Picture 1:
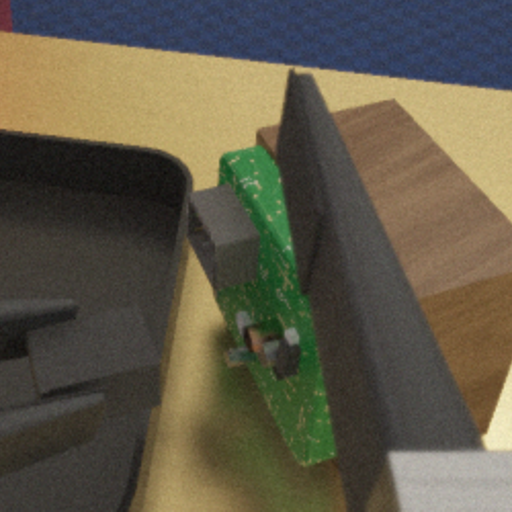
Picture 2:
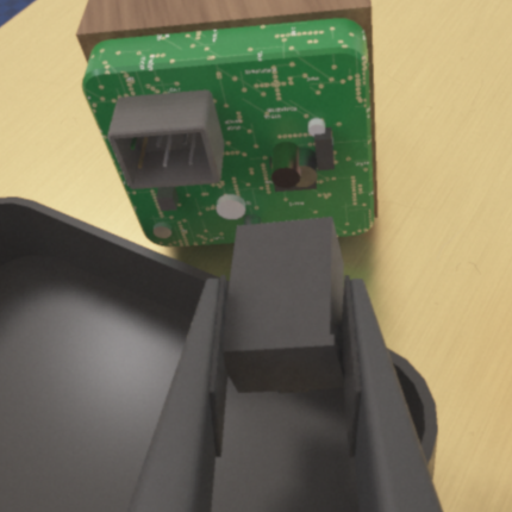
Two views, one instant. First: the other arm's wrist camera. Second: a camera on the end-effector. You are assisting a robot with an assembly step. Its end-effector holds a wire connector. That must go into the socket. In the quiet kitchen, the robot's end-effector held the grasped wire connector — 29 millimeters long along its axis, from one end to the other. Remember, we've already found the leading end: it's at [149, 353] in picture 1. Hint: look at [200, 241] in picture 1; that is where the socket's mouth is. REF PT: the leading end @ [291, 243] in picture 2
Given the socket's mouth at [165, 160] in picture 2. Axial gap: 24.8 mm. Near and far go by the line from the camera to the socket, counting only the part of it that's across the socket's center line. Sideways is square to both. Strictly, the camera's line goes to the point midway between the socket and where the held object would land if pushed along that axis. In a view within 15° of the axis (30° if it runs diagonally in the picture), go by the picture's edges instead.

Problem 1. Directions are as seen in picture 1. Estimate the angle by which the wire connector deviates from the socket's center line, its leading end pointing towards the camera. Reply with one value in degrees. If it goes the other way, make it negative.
1

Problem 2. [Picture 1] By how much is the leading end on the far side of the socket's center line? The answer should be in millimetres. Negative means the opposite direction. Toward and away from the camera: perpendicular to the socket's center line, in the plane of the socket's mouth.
-16.1

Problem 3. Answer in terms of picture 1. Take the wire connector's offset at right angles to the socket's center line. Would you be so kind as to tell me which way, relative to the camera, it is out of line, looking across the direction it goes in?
Toward the camera

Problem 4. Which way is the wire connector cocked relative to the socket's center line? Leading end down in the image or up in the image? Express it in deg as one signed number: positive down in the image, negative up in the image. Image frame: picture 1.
2

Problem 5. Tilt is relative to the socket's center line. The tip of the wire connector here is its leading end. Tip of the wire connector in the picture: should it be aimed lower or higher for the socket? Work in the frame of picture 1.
higher

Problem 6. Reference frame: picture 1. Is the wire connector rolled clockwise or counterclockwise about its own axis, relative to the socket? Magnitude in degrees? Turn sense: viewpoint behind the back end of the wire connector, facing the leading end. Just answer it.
5° counterclockwise

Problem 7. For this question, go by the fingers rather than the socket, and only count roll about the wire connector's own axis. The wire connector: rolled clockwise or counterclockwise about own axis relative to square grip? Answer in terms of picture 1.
Counterclockwise

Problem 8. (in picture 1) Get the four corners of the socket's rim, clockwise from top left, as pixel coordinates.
[188, 198], [214, 246], [212, 285], [187, 235]

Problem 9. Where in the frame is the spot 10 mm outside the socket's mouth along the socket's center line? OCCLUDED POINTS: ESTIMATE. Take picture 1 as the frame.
[166, 249]

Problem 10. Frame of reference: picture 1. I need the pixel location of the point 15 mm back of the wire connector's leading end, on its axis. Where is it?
[90, 368]

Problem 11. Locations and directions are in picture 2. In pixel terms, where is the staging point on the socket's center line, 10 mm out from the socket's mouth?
[159, 192]

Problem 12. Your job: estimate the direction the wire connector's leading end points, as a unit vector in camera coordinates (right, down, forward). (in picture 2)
[0.06, -0.77, 0.64]

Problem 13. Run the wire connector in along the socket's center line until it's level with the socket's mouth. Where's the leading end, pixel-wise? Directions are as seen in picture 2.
[293, 157]

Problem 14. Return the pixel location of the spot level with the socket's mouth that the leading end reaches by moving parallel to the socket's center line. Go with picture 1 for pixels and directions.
[242, 327]
